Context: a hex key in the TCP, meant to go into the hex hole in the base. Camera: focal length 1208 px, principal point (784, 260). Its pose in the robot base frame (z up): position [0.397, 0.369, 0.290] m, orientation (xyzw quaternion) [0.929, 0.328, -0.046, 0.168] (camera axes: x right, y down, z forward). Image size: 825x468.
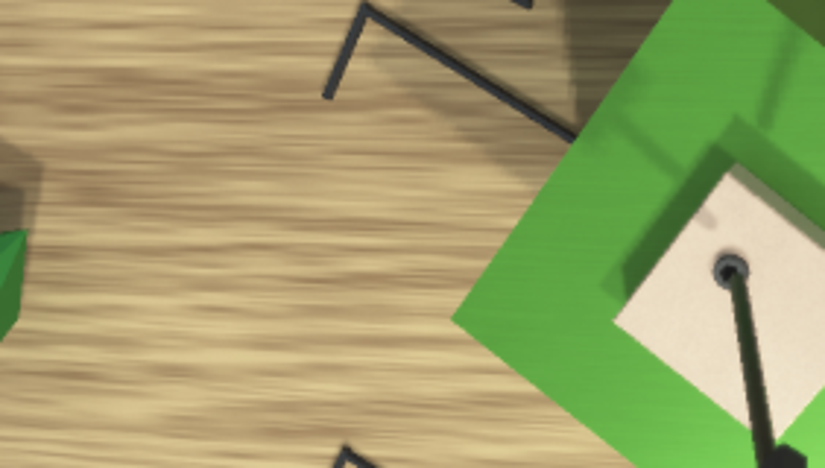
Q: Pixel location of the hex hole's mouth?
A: (729, 274)
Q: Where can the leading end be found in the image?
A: (737, 279)
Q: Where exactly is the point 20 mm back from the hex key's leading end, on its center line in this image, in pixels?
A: (748, 344)
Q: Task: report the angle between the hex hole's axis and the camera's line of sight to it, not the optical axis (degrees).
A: 22.2
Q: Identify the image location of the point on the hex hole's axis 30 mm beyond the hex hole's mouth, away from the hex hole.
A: (683, 331)
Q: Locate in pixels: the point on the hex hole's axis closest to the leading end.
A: (715, 292)
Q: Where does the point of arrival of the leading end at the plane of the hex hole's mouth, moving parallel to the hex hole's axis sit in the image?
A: (751, 262)
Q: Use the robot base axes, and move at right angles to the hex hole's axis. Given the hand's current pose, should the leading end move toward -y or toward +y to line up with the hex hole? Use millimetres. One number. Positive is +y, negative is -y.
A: -4.4
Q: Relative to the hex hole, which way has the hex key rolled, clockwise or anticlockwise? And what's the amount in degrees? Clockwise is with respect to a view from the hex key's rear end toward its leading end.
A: Hard to tell from this view: somewhere between 24.0 degrees clockwise and 17.0 degrees anticlockwise. A closer look or another angle would help.
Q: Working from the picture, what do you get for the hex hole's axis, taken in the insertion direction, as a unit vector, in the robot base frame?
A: [0.00, 0.00, -1.00]
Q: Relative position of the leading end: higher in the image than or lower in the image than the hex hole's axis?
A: Higher
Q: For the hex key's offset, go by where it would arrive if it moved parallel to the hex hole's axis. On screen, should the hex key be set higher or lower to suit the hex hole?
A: lower
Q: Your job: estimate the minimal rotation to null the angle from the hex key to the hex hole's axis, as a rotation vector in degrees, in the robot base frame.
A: [1, -22, 0]
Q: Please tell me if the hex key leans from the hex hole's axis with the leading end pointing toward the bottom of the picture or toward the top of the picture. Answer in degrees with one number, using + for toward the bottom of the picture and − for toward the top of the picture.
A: -12.3
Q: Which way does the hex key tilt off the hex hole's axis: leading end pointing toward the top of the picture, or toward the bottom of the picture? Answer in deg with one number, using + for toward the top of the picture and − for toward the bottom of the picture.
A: 12.3
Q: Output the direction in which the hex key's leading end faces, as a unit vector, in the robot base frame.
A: [-0.37, -0.01, -0.93]
